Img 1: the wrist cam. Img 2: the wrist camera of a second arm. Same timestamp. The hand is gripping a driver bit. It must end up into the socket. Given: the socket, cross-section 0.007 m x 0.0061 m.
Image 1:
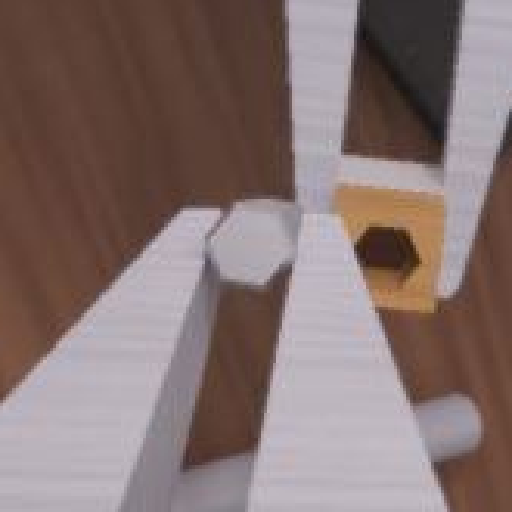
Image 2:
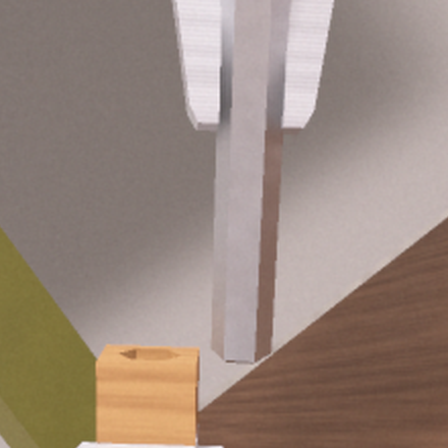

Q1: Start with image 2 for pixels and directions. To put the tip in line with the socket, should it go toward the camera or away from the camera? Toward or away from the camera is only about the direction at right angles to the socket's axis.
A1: Away
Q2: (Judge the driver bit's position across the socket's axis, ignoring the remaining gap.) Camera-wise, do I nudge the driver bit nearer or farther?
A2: farther
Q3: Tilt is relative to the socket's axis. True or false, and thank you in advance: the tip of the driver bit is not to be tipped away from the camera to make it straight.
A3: True
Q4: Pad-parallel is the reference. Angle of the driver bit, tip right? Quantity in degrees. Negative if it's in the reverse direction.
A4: 1
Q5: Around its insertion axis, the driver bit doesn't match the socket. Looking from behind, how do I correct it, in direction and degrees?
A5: Counter-clockwise by 4°
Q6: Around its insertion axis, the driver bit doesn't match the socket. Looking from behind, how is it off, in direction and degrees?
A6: Clockwise by 4°
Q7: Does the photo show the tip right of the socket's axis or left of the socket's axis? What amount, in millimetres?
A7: 10.0 mm right
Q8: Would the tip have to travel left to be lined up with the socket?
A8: Yes
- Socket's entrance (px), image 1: (384, 257)
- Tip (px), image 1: (279, 231)
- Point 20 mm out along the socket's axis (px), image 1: (383, 315)
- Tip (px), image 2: (241, 354)
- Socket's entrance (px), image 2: (149, 354)
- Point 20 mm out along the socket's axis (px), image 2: (150, 168)
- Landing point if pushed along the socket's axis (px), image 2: (240, 360)
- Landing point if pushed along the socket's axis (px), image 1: (279, 229)
